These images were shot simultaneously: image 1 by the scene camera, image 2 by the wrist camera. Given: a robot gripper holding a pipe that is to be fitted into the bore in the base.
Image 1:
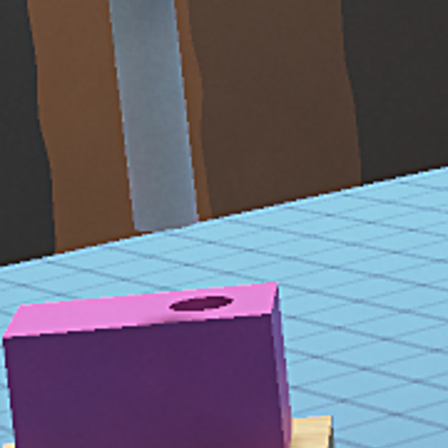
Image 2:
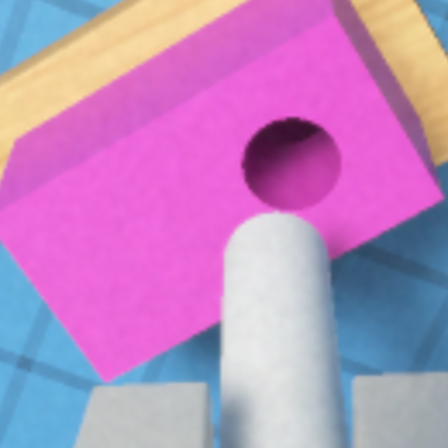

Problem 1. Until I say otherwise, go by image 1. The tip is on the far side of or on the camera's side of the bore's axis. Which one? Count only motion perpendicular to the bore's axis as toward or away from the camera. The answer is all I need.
Camera's side

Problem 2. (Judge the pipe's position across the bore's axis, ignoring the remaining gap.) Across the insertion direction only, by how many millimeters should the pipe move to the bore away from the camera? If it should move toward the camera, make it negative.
+2.3 mm

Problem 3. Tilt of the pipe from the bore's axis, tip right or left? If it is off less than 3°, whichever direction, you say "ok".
ok
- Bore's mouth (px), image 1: (201, 303)
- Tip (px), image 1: (166, 224)
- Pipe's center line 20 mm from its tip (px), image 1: (151, 87)
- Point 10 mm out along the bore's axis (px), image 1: (194, 236)
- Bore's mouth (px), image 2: (291, 164)
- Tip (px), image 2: (276, 260)
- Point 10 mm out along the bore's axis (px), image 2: (294, 205)
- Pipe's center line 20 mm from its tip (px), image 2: (280, 368)
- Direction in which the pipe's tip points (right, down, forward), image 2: [0.02, -0.44, 0.90]
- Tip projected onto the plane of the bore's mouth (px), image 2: (273, 205)
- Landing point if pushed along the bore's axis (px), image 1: (175, 310)

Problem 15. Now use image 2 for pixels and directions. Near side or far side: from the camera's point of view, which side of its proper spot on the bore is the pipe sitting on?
Far side
